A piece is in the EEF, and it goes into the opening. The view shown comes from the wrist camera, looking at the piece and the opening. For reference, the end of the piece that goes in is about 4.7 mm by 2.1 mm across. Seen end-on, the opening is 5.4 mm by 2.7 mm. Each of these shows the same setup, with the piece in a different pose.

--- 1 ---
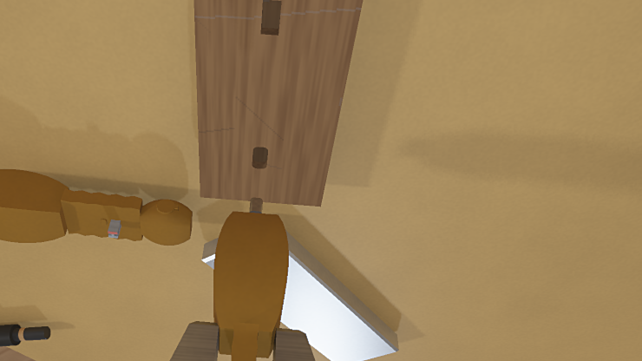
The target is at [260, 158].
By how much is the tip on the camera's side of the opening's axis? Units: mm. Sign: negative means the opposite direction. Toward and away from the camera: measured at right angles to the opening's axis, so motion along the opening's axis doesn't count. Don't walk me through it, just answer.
0.0

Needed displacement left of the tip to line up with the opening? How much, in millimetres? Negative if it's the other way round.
0.0

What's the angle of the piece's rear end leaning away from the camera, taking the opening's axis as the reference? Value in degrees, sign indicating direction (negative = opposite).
0

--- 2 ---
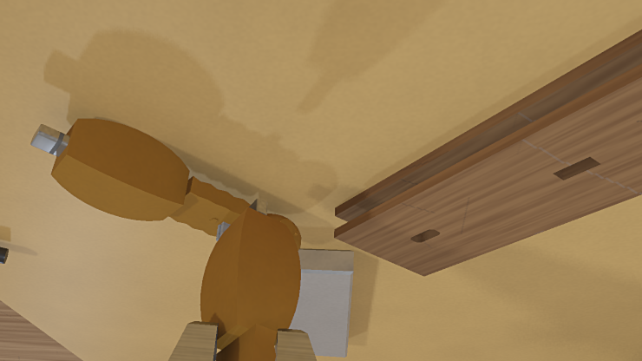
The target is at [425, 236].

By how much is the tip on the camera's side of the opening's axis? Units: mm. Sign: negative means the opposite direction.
12.2

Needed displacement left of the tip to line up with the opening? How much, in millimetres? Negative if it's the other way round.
-29.0

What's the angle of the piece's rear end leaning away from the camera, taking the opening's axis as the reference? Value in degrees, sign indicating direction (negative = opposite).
-11

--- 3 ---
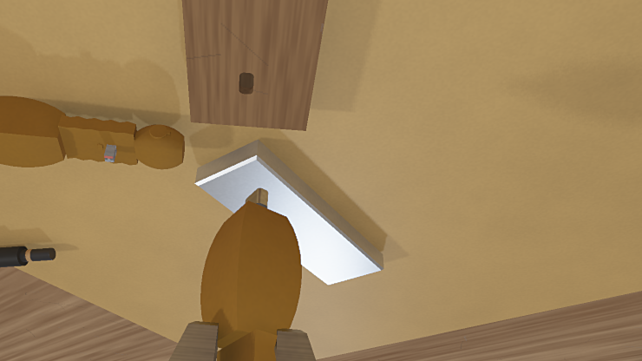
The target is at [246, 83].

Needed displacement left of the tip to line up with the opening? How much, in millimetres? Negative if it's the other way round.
3.7

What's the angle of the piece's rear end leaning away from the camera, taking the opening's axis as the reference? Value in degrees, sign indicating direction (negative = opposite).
0

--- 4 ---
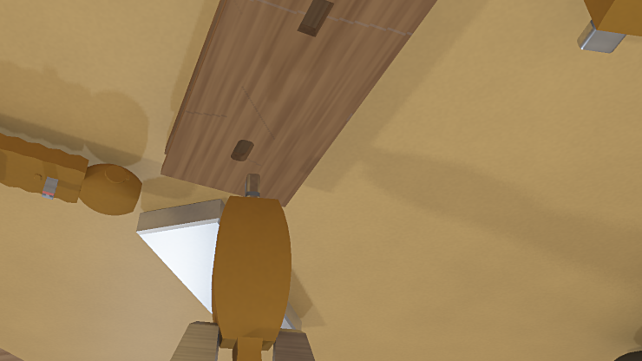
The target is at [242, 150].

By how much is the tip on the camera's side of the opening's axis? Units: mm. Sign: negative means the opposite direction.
1.0

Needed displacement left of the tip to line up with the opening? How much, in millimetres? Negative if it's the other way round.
2.0

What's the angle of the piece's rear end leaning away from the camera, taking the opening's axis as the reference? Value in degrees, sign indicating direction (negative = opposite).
12

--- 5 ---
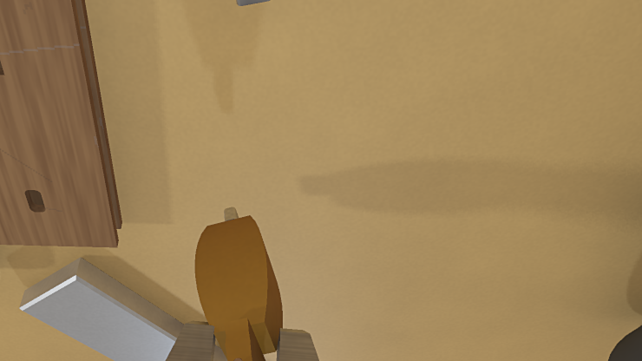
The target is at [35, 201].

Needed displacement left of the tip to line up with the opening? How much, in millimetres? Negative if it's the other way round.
33.2

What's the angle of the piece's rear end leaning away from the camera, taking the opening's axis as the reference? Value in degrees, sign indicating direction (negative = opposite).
-4

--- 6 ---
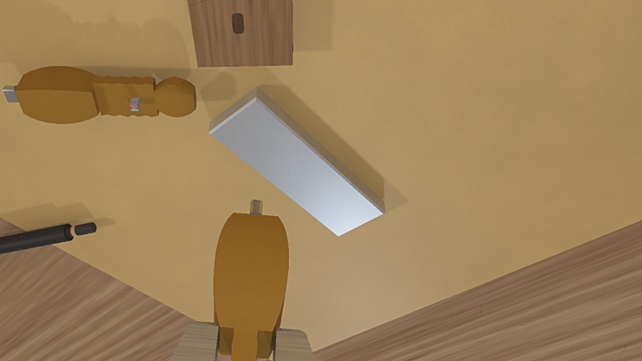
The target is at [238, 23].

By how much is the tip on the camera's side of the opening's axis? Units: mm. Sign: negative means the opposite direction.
0.8

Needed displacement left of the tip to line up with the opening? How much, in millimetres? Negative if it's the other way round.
7.7

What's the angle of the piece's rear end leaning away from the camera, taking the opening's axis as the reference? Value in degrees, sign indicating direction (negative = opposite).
-1

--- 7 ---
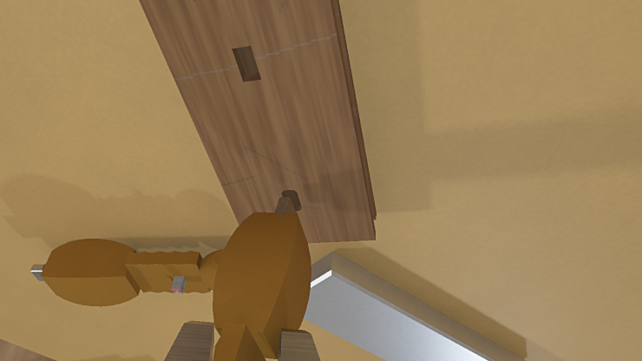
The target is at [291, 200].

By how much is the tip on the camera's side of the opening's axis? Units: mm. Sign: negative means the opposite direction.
1.5

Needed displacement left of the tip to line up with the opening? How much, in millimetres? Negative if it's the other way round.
-0.5

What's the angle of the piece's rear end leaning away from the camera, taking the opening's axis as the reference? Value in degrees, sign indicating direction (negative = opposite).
2

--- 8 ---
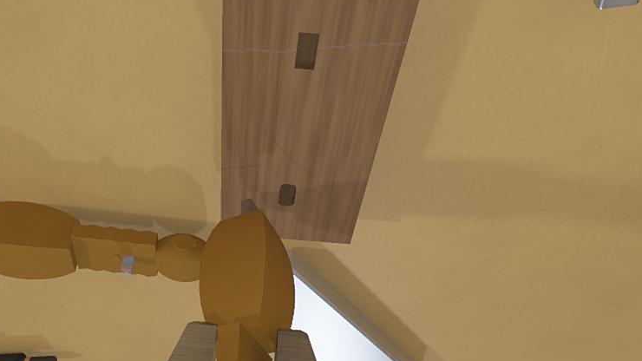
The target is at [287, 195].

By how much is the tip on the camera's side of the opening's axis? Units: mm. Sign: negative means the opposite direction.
-1.5

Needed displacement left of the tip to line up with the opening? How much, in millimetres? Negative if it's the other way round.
-5.9

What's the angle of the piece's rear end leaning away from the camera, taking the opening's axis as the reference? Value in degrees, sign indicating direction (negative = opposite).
-1
